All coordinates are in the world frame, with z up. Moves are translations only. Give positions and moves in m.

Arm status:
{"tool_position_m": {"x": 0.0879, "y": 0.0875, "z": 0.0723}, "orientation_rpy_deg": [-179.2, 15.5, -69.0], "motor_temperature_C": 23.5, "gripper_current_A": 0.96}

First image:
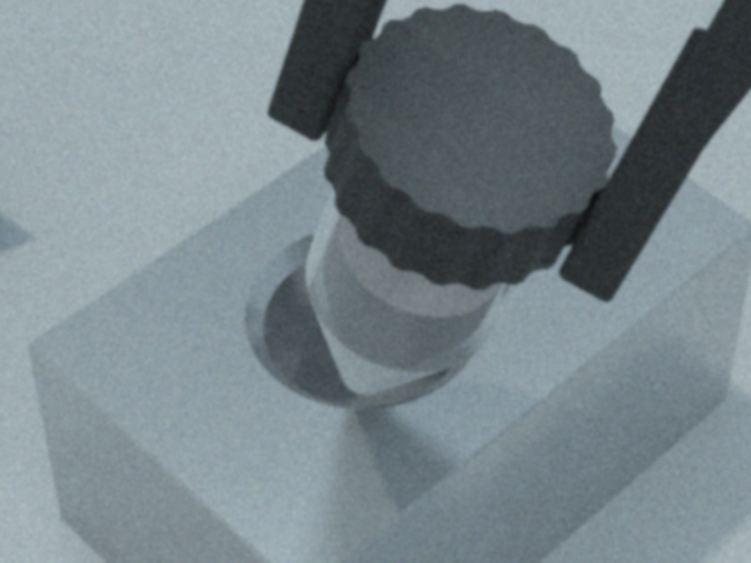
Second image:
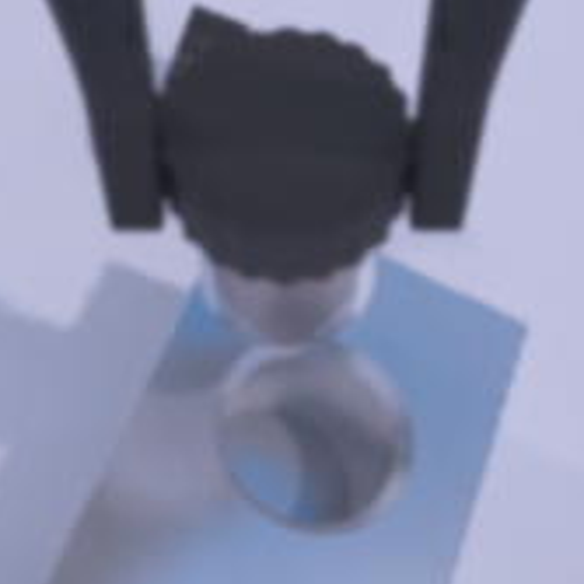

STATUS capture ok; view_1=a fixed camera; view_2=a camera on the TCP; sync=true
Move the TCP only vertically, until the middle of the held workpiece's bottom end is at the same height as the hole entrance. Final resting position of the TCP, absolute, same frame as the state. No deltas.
{"x": 0.0879, "y": 0.0875, "z": 0.0682}
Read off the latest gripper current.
0.96 A
